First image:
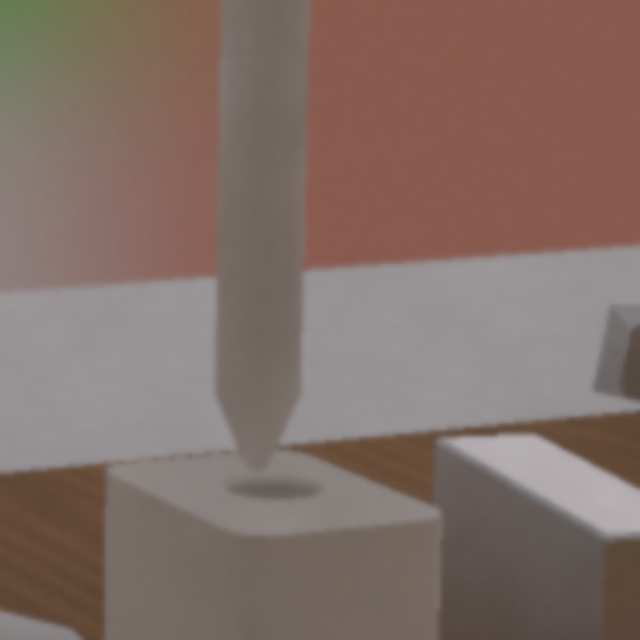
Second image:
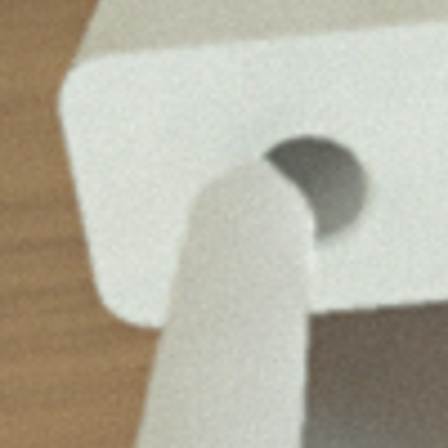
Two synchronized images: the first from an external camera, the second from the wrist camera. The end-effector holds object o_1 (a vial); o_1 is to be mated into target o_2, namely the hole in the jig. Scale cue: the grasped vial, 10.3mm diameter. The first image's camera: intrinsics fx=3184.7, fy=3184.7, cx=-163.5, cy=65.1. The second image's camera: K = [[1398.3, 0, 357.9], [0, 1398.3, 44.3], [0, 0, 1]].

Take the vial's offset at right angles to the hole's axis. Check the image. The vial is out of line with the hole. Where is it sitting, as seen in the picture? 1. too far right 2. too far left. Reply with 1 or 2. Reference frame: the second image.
2
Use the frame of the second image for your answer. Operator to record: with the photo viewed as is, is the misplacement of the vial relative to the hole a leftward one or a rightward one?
Leftward
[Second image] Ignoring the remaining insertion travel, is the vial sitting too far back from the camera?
No.
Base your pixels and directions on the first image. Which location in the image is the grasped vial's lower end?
x=255, y=469
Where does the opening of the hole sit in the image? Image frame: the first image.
x=272, y=486
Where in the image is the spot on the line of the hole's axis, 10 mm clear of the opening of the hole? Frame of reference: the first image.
x=274, y=406
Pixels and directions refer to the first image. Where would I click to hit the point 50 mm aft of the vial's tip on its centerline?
x=264, y=56
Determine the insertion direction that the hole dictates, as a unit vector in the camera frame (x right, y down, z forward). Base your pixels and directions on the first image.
[0.00, 0.99, 0.11]
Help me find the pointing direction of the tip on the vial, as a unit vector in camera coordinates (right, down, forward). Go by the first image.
[-0.01, 0.99, 0.11]
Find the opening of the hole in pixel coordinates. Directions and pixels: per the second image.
x=308, y=192
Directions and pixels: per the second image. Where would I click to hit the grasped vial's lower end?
x=257, y=170
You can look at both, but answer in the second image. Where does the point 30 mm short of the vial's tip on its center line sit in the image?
x=228, y=380
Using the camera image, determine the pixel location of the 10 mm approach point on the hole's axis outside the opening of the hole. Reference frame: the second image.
x=305, y=250
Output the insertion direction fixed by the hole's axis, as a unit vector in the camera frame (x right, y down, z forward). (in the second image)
[-0.01, -0.40, 0.92]
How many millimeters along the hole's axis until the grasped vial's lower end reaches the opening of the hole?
3.4 mm
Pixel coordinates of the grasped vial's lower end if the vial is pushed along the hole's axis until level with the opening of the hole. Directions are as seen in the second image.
x=259, y=152
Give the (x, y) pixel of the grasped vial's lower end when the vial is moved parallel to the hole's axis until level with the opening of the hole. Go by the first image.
x=255, y=497
